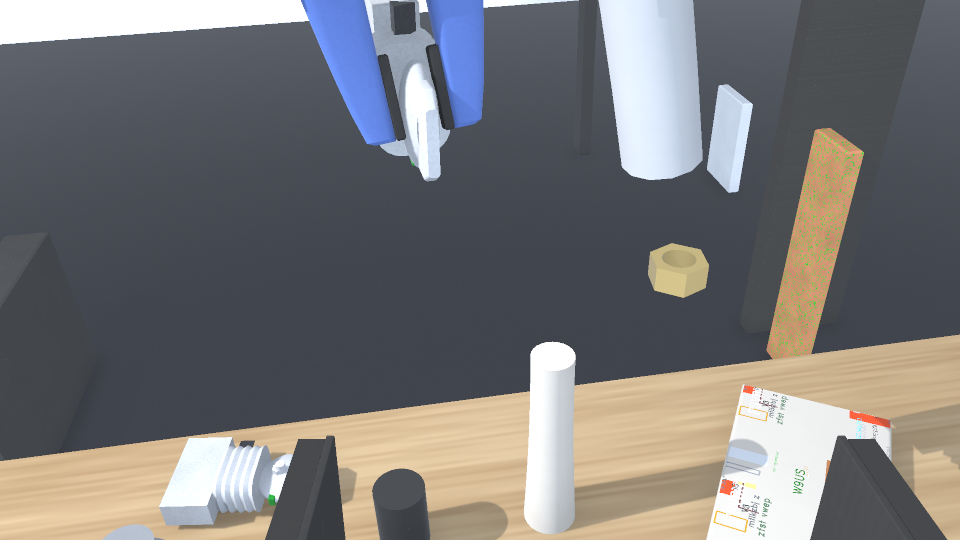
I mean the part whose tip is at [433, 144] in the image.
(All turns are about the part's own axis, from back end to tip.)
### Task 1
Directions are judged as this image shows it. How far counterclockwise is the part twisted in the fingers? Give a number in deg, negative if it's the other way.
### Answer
-7
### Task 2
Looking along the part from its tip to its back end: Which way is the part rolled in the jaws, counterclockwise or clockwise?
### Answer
Clockwise
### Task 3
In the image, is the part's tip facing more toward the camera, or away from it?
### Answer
Toward
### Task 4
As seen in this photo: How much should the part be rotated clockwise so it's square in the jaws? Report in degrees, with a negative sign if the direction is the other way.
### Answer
-7
